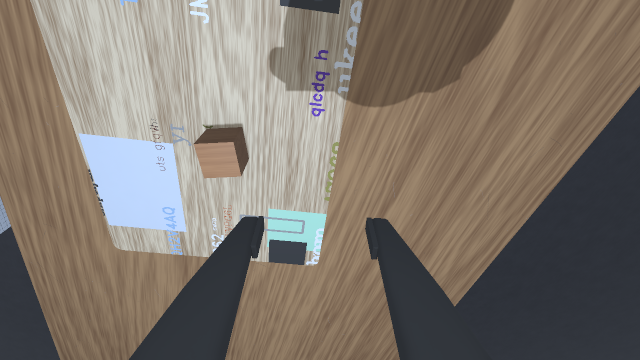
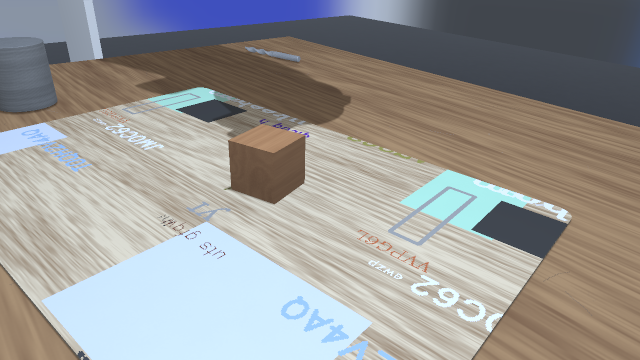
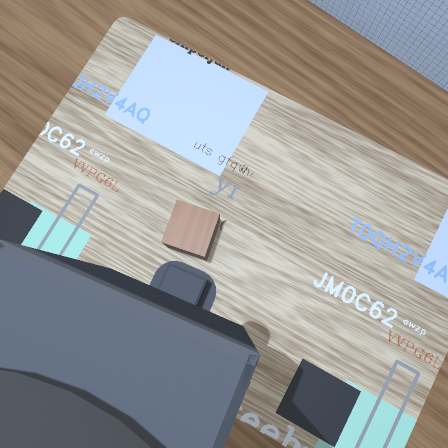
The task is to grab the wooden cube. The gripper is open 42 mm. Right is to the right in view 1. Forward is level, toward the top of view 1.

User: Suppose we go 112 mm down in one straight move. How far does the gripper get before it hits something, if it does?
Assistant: All the way
